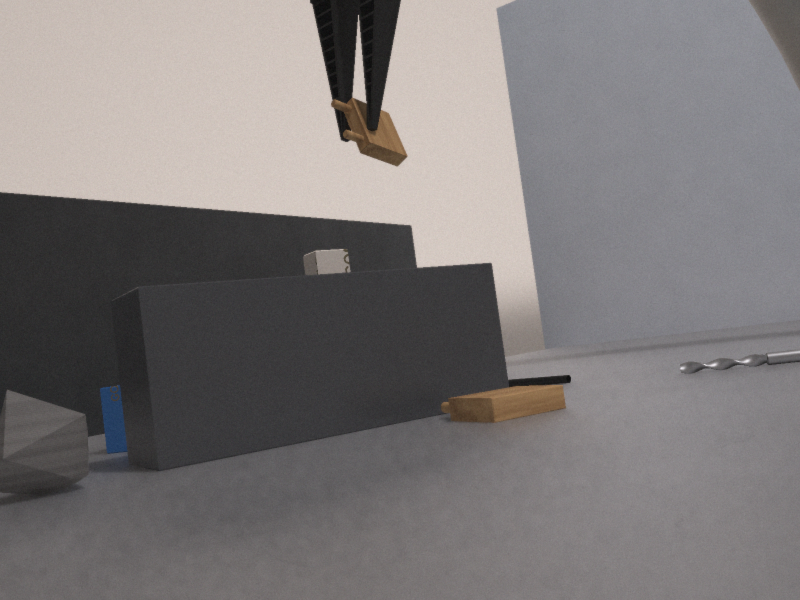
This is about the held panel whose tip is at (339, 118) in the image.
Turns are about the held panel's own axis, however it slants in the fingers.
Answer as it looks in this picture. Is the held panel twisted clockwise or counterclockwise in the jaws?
counterclockwise
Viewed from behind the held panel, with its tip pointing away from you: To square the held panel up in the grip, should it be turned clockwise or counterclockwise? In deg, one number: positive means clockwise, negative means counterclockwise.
-25.3
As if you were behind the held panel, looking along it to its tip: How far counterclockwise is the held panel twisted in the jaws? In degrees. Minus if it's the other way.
-25.3
